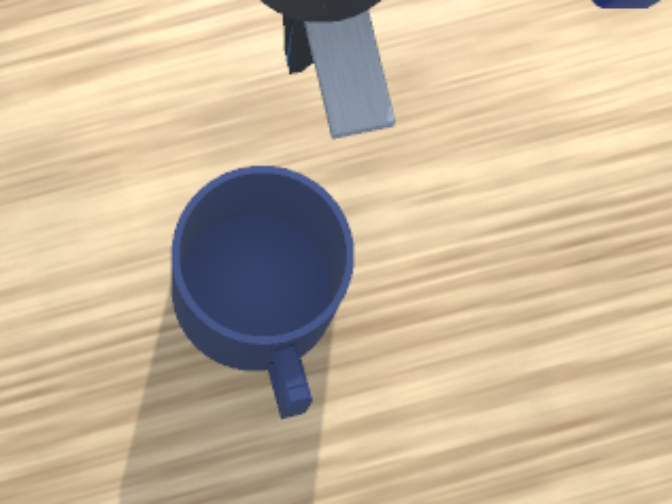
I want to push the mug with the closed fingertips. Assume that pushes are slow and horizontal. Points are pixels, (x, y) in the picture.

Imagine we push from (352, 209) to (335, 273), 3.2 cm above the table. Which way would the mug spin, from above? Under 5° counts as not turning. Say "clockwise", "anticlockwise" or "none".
clockwise
